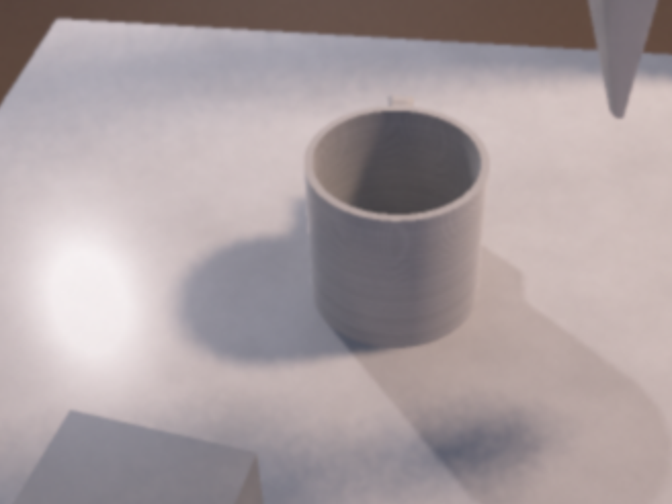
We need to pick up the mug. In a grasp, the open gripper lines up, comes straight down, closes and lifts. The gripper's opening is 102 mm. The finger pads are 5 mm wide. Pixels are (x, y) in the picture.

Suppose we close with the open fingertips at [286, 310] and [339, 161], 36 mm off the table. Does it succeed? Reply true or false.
false
